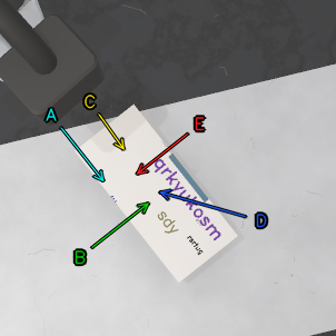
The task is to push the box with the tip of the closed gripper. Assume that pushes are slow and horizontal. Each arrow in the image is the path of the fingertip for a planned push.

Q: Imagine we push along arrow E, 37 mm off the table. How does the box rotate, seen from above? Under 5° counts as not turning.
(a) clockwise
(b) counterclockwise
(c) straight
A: b
